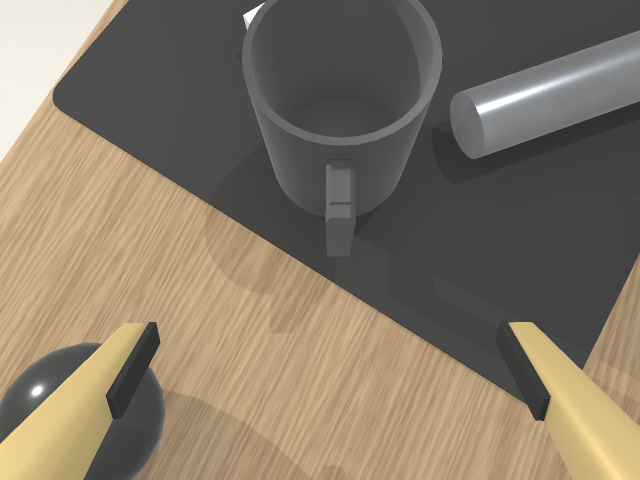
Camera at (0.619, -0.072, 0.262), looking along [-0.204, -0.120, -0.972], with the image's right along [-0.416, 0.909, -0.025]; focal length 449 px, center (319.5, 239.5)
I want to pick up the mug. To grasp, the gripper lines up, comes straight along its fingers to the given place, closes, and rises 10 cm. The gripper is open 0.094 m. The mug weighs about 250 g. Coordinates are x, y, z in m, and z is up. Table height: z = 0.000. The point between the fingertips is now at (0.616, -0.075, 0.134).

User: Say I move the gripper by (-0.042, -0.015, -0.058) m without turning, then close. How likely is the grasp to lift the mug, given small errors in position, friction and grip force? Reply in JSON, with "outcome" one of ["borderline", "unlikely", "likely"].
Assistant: {"outcome": "borderline"}
